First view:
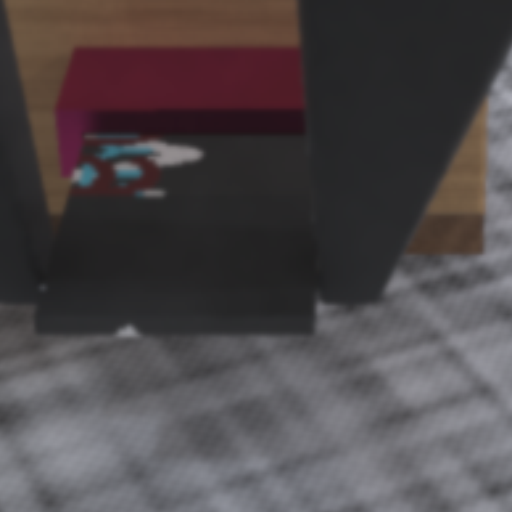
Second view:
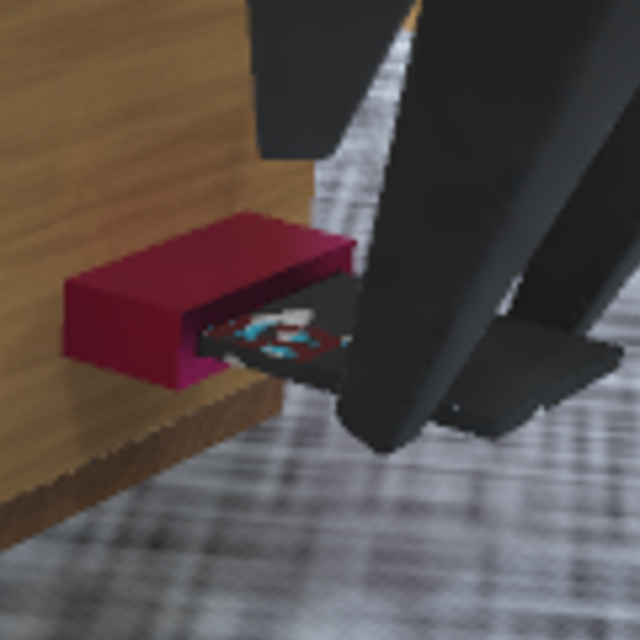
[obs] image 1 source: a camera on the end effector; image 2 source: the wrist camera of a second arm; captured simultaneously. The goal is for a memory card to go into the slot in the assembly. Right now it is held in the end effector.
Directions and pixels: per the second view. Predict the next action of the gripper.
It's lined up and straight, so slide it straight in.
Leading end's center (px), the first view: (207, 144)
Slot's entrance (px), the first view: (206, 143)
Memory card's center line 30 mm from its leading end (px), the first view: (176, 313)
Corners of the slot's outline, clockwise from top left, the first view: (81, 132), (330, 131), (331, 155), (84, 155)
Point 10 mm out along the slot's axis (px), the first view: (197, 195)
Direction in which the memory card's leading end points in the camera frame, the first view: [0.00, -0.52, 0.85]
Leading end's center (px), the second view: (272, 311)
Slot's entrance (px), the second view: (271, 312)
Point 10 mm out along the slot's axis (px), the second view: (357, 336)
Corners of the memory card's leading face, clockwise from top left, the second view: (199, 333), (341, 271), (340, 291), (198, 354)
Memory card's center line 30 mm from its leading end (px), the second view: (543, 387)
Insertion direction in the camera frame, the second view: [-0.84, -0.18, 0.51]
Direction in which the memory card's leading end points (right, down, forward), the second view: [-0.84, -0.18, 0.51]
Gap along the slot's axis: 0 mm
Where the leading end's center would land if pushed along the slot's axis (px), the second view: (271, 311)
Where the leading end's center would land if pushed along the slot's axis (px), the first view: (207, 143)
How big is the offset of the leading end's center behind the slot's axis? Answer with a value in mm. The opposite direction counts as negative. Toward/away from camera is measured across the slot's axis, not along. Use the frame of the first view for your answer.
0
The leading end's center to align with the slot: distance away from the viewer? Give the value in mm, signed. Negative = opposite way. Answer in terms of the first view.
0
